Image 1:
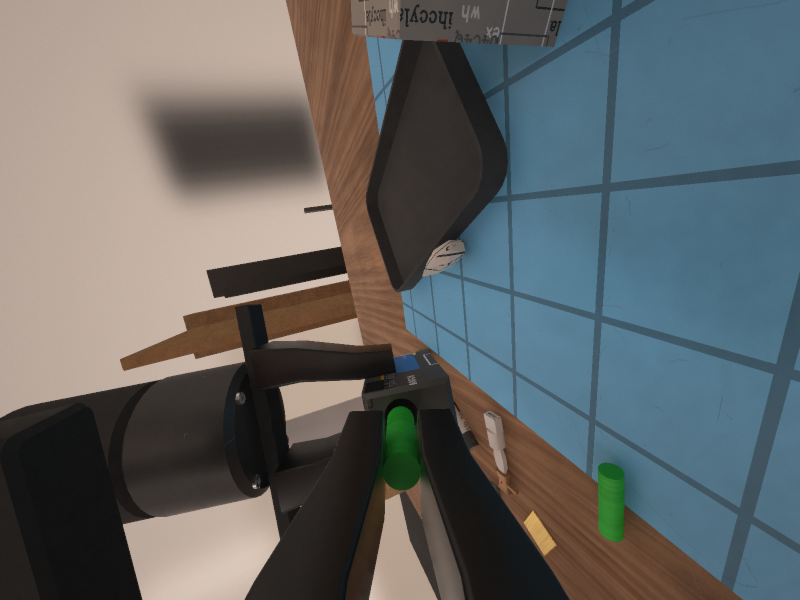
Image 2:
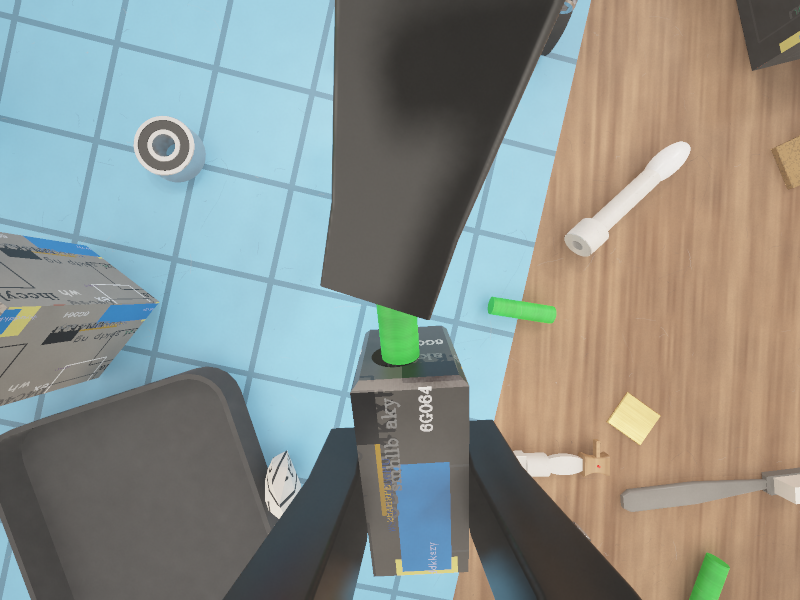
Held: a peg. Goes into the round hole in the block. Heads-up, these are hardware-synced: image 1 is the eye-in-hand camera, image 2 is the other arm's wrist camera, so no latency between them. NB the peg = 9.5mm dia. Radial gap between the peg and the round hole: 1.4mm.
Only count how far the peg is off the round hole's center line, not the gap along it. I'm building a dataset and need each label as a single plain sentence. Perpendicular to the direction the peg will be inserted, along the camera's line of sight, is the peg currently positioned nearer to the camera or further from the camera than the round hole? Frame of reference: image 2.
It is positioned nearer to the camera.
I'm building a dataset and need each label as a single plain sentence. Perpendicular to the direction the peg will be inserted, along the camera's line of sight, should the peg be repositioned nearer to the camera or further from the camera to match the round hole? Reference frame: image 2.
It should be repositioned further from the camera.
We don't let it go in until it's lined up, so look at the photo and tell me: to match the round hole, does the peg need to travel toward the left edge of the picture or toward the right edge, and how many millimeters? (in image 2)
Toward the left edge, 1.3 mm
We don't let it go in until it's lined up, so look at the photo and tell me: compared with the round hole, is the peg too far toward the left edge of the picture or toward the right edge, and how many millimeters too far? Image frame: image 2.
Toward the right edge, 1.3 mm
